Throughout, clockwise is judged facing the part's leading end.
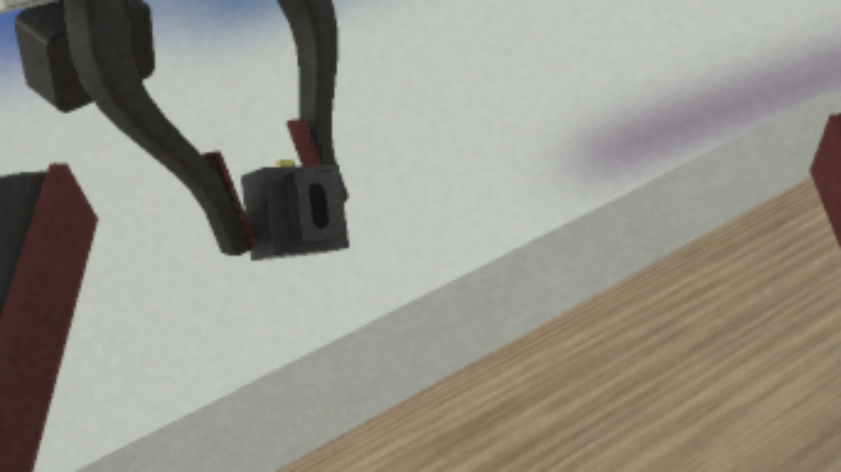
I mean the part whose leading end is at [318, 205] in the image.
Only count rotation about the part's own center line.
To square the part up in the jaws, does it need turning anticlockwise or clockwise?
Anticlockwise
